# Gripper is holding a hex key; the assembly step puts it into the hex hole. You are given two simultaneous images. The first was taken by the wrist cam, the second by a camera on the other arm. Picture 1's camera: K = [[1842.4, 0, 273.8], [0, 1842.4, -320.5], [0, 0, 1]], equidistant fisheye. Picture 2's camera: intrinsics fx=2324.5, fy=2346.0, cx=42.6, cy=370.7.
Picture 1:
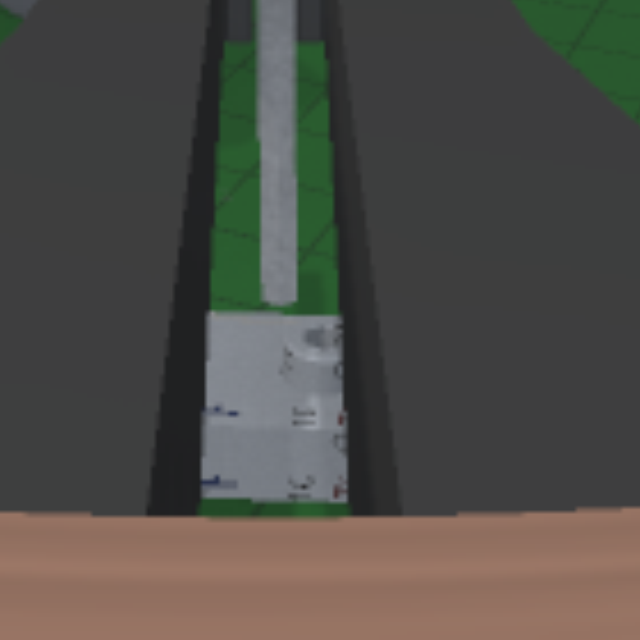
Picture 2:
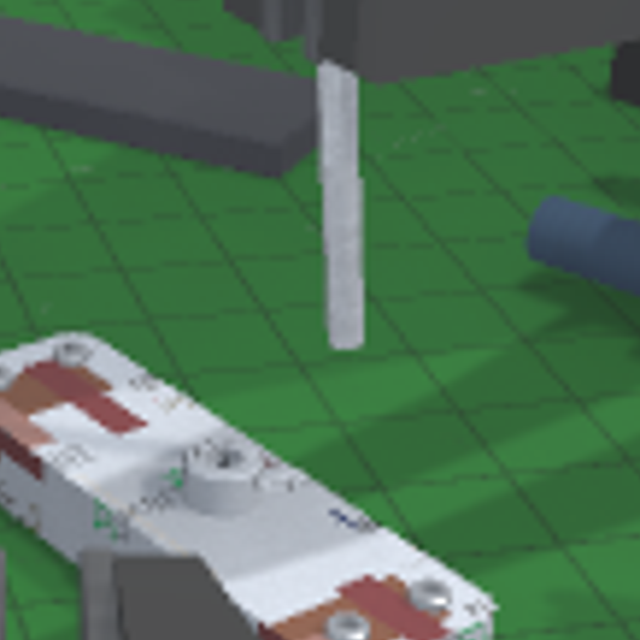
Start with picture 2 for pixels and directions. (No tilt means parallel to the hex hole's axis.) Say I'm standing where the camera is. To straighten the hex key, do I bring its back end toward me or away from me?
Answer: Away
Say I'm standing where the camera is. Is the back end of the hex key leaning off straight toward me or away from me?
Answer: Toward
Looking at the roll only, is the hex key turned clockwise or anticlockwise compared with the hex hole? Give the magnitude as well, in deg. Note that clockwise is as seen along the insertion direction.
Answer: Unclear from this view: somewhere between 22° clockwise and 14° anticlockwise. A closer look or another angle would help.
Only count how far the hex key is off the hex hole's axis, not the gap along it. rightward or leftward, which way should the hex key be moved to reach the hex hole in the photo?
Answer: leftward
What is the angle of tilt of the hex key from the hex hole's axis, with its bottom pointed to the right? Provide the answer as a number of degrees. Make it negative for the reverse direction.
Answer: +6
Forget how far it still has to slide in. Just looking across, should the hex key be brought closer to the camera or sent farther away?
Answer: closer
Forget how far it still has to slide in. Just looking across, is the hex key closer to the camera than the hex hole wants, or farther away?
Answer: farther away
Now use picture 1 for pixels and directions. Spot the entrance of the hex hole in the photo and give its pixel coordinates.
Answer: (323,336)
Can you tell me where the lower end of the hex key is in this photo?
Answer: (279,299)
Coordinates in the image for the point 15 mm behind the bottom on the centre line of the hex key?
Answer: (277,155)
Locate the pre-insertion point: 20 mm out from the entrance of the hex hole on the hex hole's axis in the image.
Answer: (331,175)
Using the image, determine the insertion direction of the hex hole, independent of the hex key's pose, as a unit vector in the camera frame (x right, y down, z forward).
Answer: [-0.03, 0.97, 0.24]
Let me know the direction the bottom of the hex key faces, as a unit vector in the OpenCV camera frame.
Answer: [0.01, 1.00, 0.07]
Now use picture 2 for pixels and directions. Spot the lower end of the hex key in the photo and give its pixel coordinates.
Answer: (346,341)
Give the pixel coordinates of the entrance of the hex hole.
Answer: (222,456)
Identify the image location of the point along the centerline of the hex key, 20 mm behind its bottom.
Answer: (340,173)
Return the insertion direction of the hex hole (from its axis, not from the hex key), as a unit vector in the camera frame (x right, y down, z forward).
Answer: [-0.01, 0.88, 0.47]
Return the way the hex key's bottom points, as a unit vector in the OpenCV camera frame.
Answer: [0.10, 0.81, 0.58]
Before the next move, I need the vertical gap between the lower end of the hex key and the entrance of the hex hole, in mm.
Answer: 12
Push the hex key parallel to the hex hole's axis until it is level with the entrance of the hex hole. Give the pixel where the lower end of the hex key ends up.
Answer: (337,445)
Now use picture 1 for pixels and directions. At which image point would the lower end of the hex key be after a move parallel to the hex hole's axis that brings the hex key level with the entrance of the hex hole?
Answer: (276,398)
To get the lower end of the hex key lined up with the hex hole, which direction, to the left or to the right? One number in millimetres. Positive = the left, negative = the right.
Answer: -5
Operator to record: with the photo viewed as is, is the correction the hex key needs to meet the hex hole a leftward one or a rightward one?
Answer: Rightward
